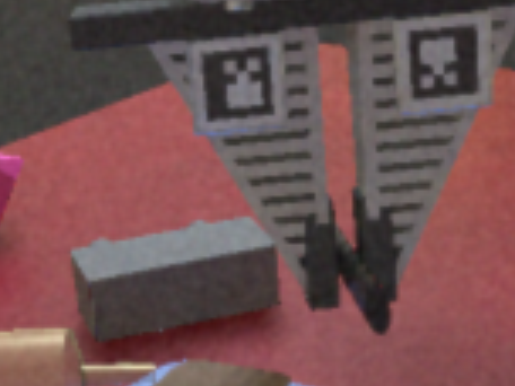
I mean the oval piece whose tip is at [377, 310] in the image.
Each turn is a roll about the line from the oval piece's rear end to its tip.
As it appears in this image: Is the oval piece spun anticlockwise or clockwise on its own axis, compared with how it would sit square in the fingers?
Anticlockwise
